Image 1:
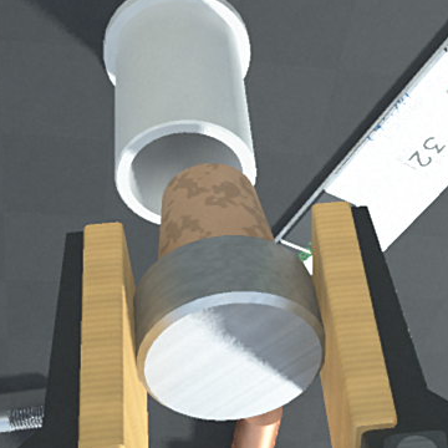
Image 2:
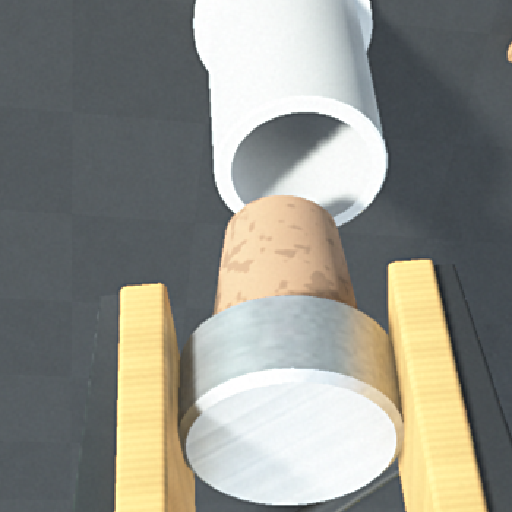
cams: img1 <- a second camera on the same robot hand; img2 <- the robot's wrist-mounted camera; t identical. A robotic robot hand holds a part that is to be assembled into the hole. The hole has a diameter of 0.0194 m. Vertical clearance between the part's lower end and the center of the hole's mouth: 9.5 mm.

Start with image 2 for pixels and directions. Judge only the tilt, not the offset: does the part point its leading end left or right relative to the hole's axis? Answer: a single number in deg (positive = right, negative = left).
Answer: 2
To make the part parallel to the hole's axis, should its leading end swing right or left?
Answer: left
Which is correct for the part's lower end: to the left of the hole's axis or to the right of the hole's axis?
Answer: left
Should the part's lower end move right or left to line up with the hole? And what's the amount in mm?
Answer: right, 4 mm
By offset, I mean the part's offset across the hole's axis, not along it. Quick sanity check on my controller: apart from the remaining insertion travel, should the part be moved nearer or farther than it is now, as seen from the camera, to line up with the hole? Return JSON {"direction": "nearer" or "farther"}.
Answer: {"direction": "nearer"}
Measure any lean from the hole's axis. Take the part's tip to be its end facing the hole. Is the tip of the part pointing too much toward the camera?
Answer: Yes
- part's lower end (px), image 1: (209, 200)
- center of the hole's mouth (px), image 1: (186, 178)
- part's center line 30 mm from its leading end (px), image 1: (230, 339)
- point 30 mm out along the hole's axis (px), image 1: (195, 312)
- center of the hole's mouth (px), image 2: (301, 171)
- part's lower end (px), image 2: (282, 237)
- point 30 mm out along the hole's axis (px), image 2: (321, 328)
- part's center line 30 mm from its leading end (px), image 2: (290, 415)
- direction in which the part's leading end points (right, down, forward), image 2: [-0.06, -0.80, 0.60]
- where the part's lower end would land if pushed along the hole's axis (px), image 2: (277, 191)
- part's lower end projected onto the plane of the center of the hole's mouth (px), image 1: (205, 161)
